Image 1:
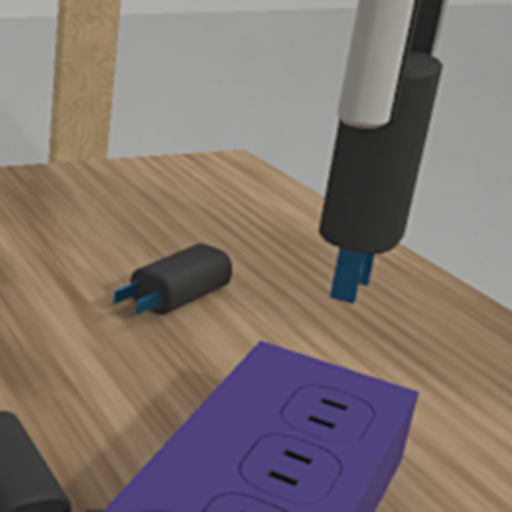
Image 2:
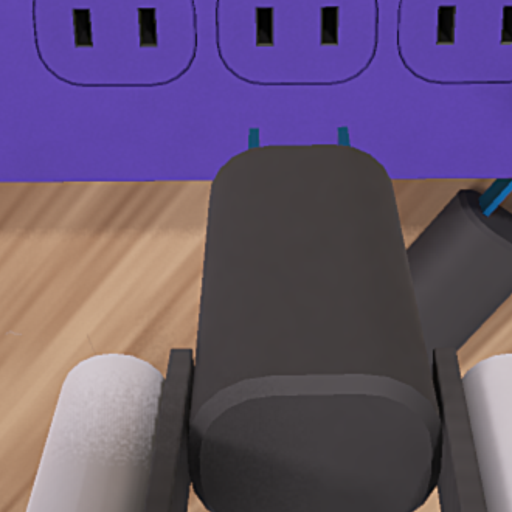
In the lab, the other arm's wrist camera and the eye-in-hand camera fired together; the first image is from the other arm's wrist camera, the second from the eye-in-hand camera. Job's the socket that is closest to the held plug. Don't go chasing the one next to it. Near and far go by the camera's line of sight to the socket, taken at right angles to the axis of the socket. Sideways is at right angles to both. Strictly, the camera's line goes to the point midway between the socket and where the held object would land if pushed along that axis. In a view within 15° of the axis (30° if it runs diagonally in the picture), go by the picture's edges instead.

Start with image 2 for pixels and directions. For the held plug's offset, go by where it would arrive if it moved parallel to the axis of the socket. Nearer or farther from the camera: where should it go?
farther
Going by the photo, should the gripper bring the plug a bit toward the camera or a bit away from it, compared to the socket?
A bit away from the camera, 6 mm.
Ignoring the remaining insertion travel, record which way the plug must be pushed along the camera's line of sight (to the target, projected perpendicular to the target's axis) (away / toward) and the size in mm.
Away, 6 mm
